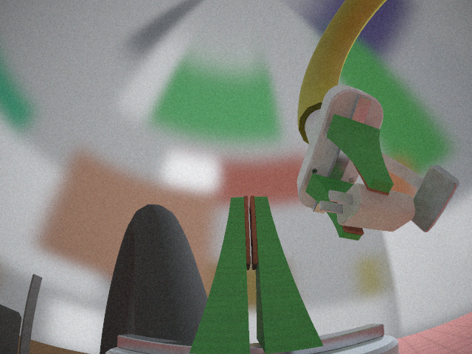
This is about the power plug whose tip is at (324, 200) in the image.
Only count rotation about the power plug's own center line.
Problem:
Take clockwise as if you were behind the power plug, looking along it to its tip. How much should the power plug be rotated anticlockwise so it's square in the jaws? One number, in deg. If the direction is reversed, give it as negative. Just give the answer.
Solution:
-24
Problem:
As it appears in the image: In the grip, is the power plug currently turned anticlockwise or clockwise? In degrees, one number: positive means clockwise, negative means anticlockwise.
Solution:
+24
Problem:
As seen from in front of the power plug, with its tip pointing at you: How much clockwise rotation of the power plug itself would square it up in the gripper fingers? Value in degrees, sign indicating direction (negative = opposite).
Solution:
-24
